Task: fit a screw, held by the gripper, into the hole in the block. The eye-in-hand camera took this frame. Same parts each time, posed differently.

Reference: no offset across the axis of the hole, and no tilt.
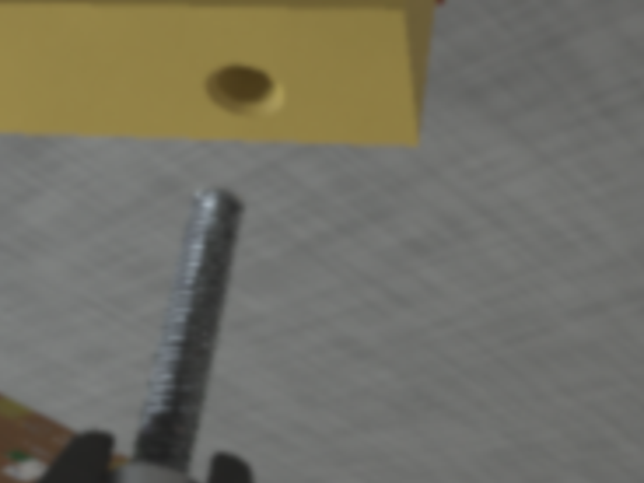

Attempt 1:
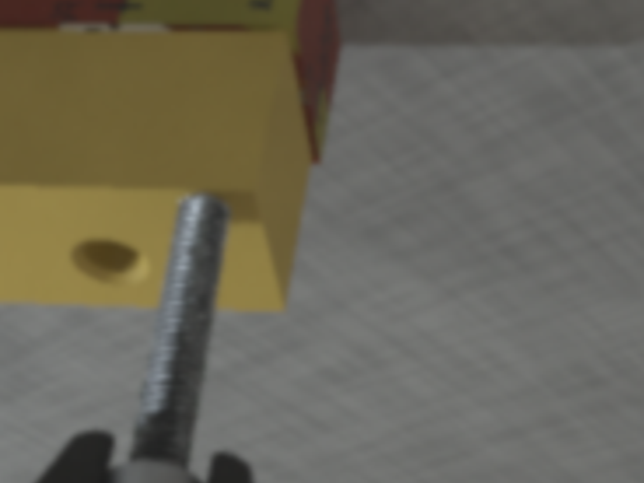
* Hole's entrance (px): (109, 262)

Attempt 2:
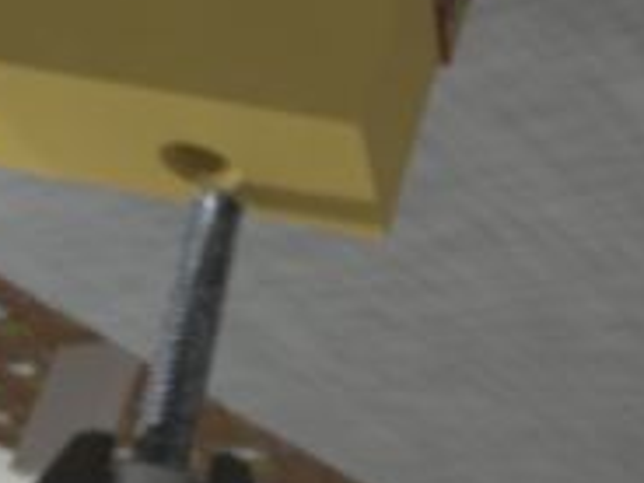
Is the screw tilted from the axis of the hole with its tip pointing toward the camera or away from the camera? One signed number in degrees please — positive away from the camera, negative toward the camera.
9
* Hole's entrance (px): (199, 166)

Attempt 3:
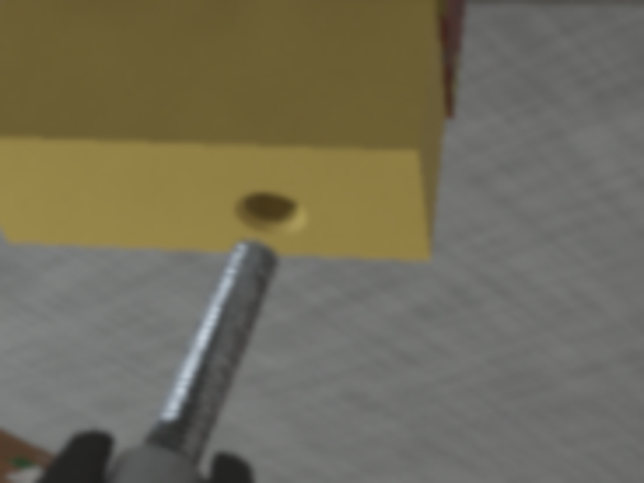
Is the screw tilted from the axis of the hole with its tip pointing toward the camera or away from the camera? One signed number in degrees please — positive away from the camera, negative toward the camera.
16
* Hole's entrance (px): (270, 214)

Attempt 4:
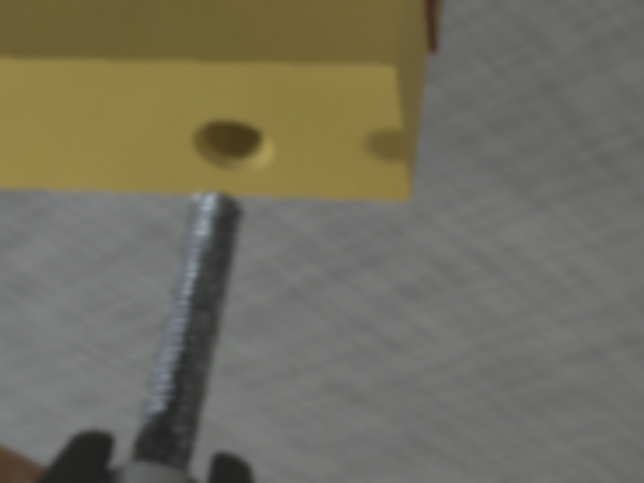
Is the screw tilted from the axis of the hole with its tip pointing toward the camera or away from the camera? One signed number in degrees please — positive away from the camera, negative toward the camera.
0
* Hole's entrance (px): (232, 146)

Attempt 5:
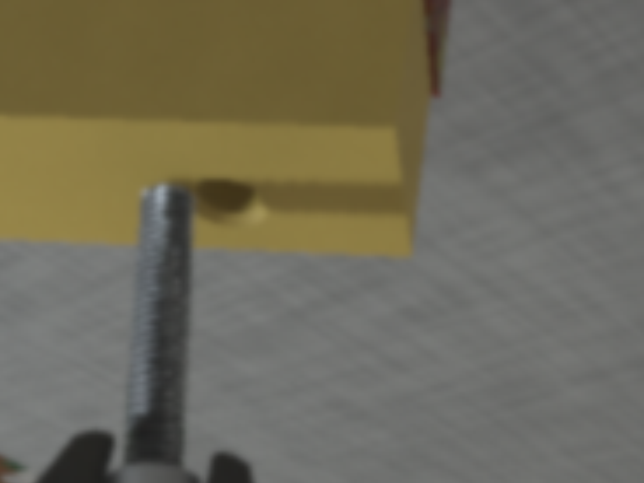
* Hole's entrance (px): (226, 203)

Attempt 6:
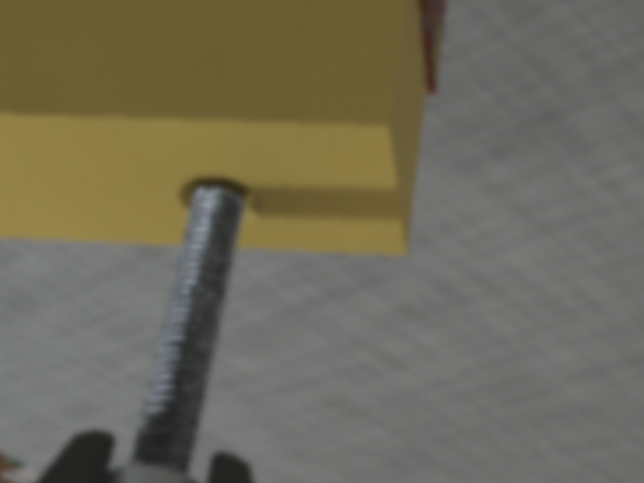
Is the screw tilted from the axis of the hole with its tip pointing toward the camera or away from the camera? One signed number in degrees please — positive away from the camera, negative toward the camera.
0
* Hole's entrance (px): (220, 201)

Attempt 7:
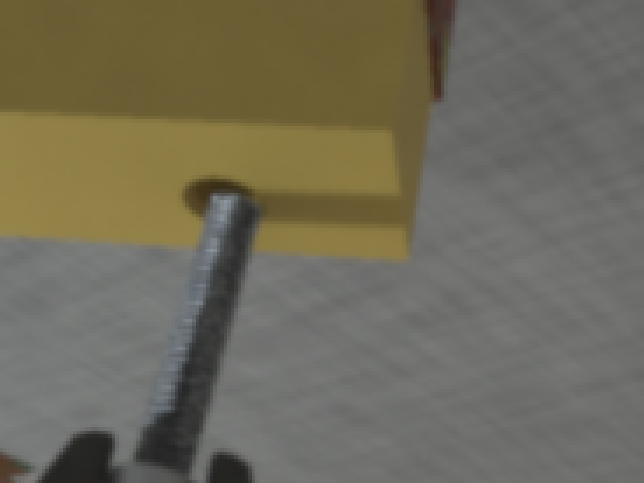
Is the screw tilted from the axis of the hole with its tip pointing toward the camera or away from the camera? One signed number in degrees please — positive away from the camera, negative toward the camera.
0
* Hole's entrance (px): (224, 202)
